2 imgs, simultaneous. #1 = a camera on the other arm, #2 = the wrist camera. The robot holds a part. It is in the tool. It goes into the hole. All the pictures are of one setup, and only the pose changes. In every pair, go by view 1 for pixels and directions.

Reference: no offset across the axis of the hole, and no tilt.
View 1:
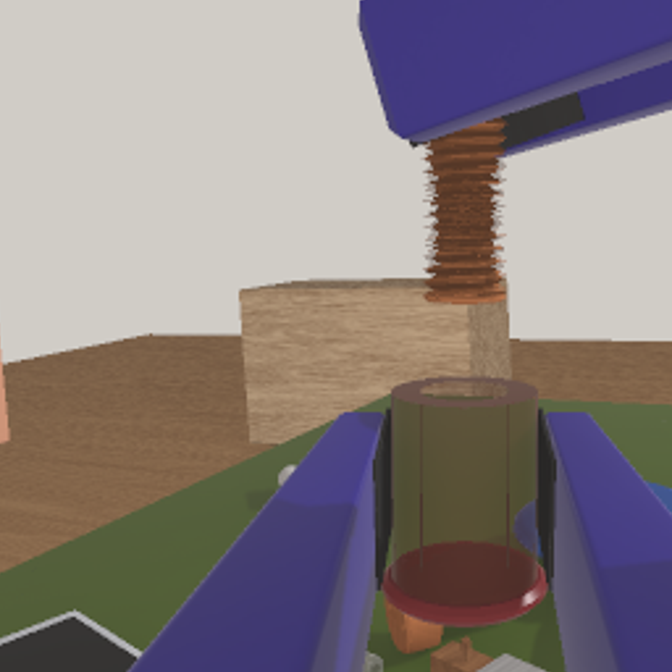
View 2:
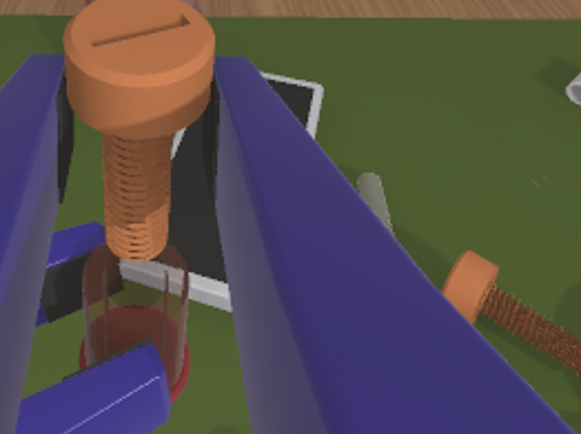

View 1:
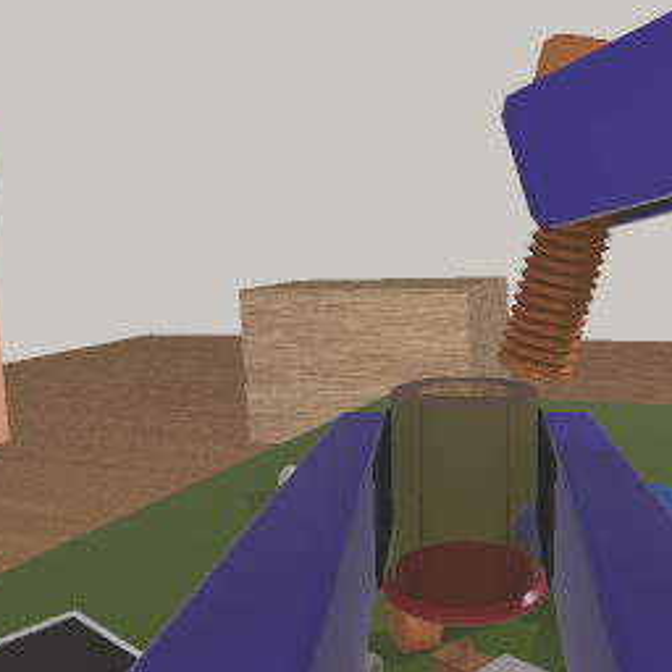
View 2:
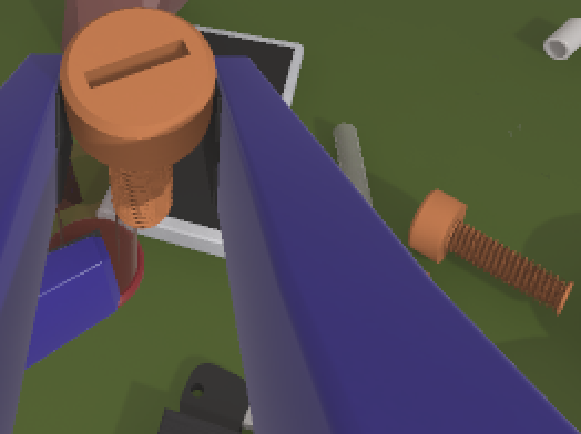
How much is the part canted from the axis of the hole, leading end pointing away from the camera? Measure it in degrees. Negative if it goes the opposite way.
+6

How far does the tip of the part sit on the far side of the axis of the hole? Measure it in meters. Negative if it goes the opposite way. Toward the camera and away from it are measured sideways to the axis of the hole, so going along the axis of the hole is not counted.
+0.0087
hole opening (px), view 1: [464, 390]
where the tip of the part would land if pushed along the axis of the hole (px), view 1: [532, 379]
